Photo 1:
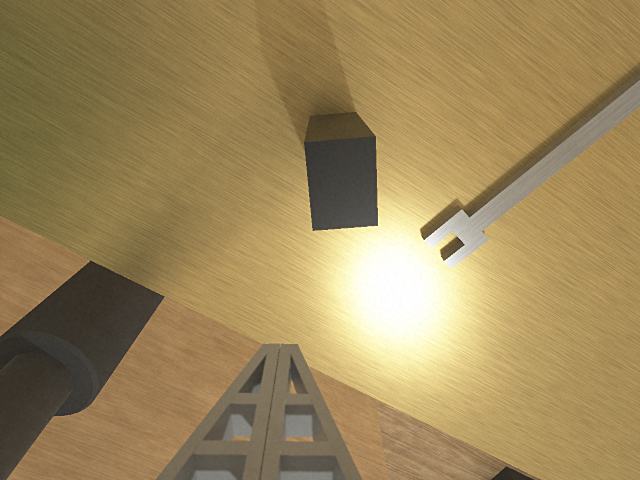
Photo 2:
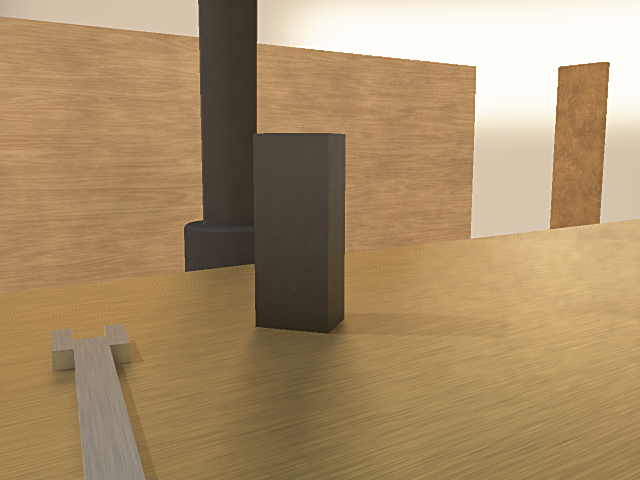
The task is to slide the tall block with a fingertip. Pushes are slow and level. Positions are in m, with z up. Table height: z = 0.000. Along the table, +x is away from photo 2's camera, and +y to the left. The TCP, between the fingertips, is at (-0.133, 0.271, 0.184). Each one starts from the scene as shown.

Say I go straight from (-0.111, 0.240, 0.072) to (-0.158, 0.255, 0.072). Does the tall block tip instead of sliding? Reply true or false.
true

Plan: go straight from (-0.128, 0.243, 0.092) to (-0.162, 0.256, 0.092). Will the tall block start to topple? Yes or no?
Yes
